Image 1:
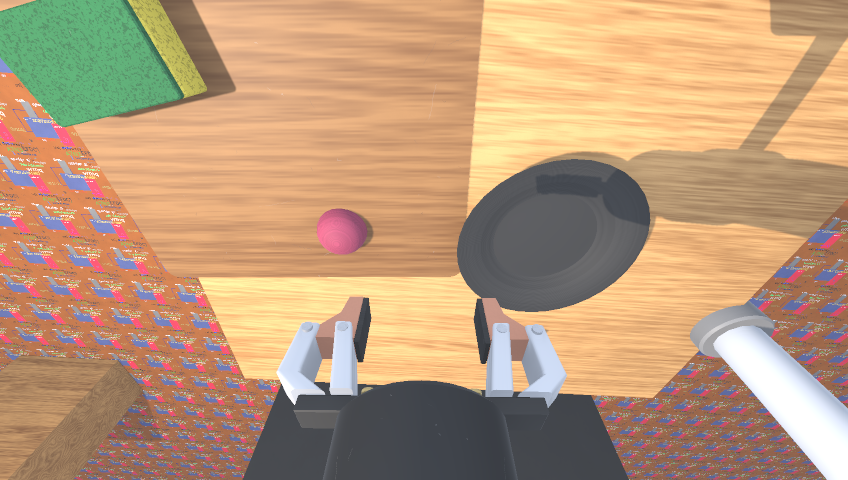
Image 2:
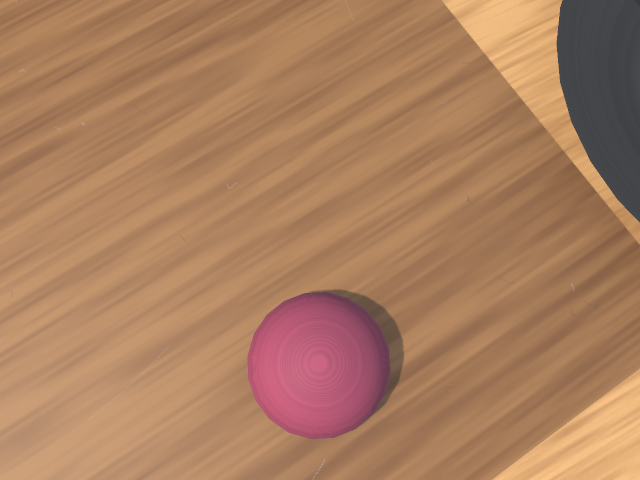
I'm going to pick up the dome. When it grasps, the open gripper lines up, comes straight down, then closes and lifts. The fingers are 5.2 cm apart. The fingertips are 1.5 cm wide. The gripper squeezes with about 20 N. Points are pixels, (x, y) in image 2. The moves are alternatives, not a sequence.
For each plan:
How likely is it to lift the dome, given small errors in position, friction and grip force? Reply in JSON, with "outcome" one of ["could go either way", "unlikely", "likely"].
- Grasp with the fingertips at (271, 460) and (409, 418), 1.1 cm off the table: {"outcome": "unlikely"}
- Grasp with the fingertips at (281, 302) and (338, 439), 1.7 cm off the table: {"outcome": "unlikely"}
